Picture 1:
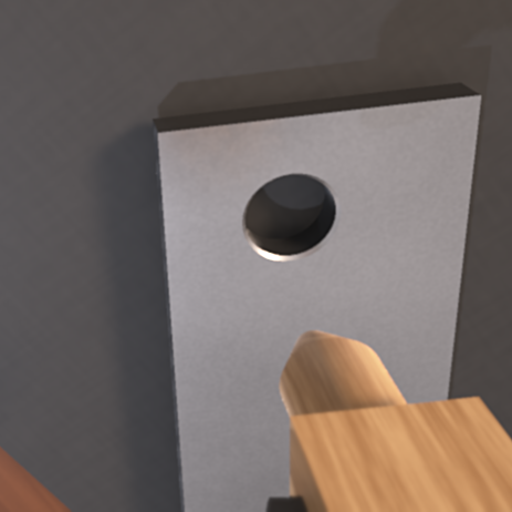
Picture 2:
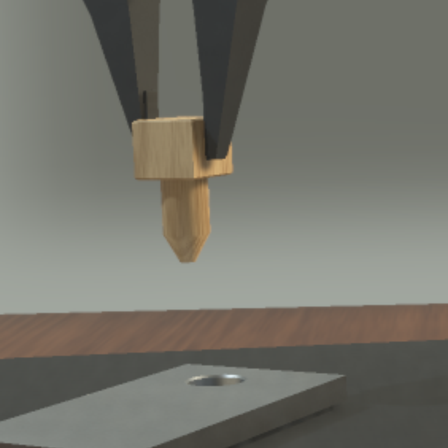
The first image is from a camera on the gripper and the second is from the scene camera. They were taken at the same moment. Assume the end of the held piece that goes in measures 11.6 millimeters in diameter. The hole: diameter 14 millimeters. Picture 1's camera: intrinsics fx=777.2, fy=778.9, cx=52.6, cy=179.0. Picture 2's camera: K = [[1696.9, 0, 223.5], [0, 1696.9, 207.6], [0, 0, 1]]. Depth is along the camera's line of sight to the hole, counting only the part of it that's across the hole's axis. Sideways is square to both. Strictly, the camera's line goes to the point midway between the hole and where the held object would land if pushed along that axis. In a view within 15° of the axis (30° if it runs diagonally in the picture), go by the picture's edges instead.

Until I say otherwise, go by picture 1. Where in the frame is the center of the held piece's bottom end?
(311, 342)
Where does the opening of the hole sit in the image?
(291, 218)
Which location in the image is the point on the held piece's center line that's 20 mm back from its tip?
(375, 467)
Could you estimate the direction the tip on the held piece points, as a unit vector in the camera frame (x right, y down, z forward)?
[-0.01, -0.42, 0.91]
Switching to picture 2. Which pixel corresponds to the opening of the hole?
(215, 380)
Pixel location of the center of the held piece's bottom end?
(187, 261)
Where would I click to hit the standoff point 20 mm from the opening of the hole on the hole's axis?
(212, 298)
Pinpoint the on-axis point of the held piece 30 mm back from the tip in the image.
(182, 138)
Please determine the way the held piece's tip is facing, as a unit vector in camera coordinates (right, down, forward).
[0.04, 1.00, 0.08]
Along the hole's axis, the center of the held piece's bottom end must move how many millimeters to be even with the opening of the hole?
29 mm
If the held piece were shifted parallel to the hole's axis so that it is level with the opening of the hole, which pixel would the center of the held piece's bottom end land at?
(193, 379)
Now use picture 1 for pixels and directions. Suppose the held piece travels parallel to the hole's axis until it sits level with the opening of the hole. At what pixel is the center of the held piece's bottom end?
(253, 228)
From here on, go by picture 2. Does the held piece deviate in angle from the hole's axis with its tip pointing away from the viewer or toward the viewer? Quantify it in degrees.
0.0 degrees
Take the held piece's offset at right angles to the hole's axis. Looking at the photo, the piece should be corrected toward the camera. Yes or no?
Yes
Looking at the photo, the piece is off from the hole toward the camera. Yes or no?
No
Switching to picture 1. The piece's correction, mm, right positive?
6 mm
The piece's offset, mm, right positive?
-6 mm
